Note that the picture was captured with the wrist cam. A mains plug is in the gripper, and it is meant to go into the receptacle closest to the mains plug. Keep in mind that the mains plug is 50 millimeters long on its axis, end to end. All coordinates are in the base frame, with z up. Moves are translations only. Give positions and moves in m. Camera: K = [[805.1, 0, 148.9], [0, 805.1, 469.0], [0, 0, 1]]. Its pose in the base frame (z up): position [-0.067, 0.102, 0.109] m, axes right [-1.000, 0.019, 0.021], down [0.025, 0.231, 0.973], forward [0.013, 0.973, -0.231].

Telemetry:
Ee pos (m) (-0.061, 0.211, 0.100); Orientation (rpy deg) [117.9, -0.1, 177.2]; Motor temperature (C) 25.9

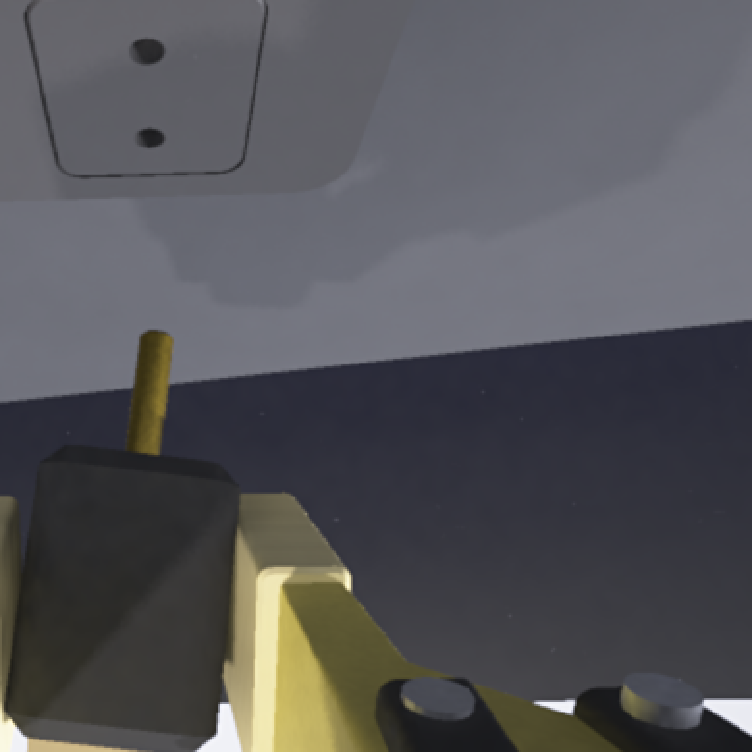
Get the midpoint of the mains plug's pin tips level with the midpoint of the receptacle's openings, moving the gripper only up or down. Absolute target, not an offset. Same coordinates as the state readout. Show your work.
Now at (-0.061, 0.211, 0.100)
Move by (0.000, 0.000, -0.041)
x: -0.061 + 0.000 = -0.061
y: 0.211 + 0.000 = 0.211
z: 0.100 - 0.041 = 0.059
Final answer: (-0.061, 0.211, 0.059)
